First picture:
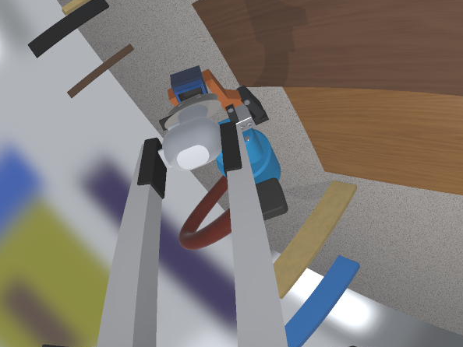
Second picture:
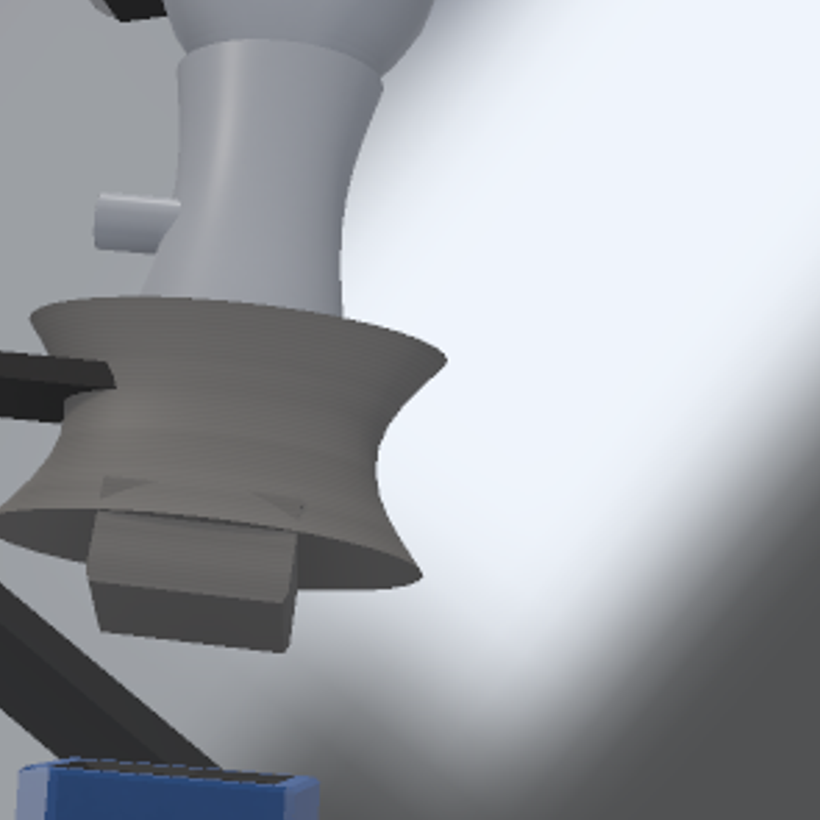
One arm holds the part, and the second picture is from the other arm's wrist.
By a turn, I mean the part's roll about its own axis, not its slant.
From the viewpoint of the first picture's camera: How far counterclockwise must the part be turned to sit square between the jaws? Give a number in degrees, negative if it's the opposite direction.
-8.8
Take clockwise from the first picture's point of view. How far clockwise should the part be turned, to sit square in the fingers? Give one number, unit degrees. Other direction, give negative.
8.8
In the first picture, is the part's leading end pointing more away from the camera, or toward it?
Away
